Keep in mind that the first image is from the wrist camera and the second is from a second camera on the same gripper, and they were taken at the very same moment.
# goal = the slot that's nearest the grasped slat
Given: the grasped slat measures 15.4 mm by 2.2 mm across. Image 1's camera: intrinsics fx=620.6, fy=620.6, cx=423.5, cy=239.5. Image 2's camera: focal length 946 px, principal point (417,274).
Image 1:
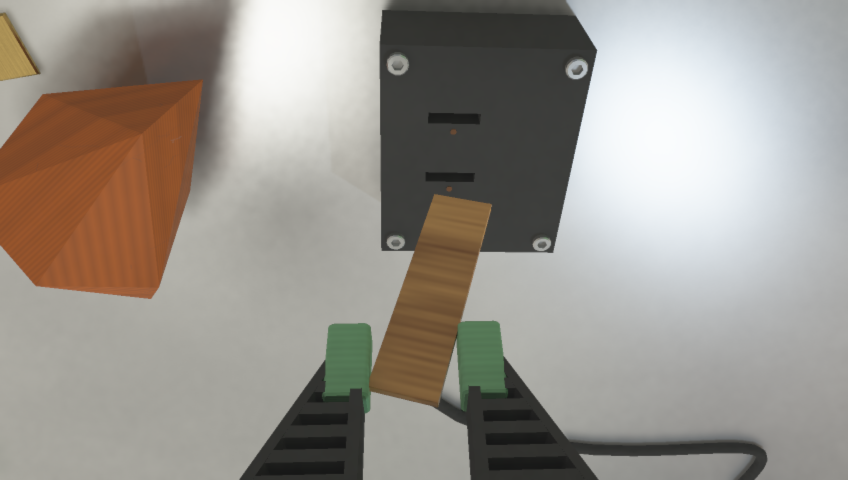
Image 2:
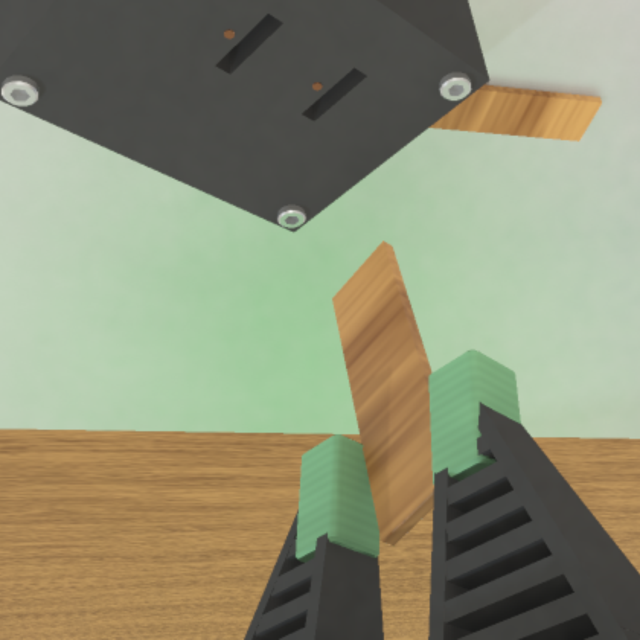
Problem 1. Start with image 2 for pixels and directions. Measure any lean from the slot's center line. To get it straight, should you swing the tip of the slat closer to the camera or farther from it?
closer
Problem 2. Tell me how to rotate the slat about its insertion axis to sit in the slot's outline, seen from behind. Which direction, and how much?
Clockwise, 2 degrees
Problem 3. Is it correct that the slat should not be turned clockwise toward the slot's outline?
No
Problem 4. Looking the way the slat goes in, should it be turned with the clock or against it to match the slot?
With it
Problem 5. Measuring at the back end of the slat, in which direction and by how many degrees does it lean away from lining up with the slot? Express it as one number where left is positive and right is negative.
-4°
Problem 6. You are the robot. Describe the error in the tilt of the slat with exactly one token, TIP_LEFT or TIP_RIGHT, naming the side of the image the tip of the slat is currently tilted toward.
TIP_LEFT
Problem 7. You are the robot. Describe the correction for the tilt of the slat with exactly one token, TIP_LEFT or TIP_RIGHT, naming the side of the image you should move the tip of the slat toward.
TIP_RIGHT
